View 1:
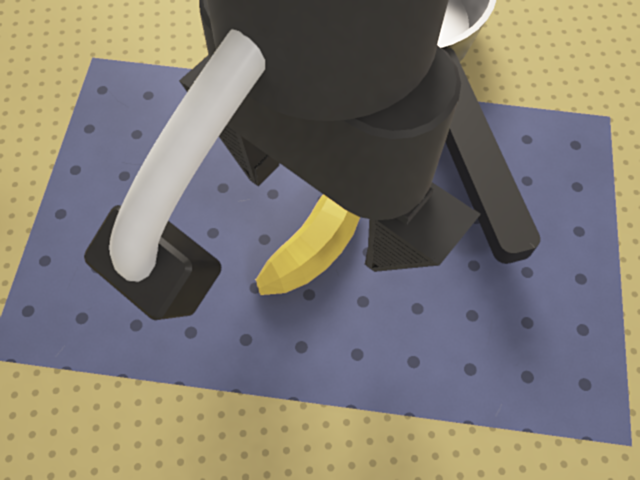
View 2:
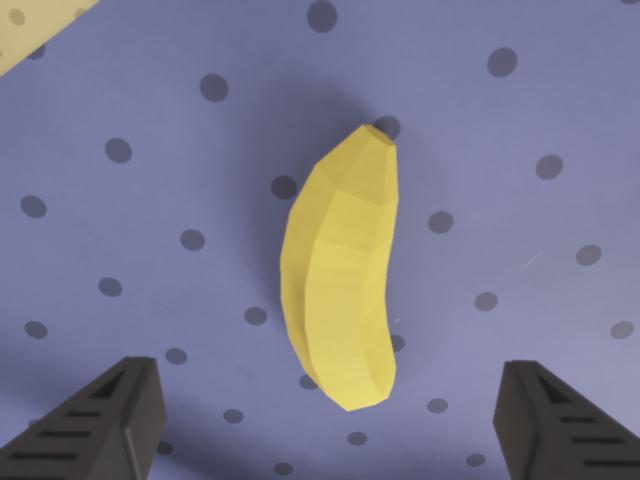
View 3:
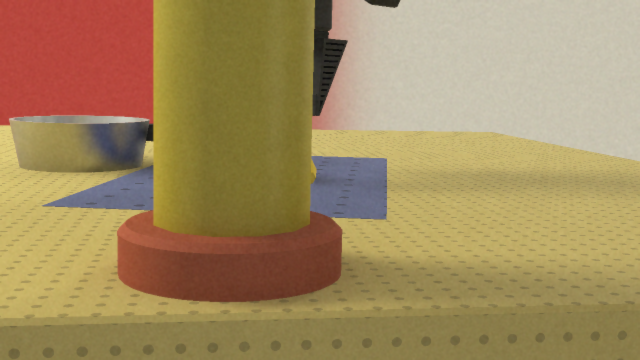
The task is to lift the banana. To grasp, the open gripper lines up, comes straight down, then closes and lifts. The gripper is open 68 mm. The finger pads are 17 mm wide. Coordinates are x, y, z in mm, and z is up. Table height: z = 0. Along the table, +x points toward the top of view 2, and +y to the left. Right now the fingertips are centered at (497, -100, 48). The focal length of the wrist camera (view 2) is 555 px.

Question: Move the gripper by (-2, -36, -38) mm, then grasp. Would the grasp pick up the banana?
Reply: No

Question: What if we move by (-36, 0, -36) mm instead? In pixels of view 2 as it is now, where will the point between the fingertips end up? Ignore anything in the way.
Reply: (327, 390)
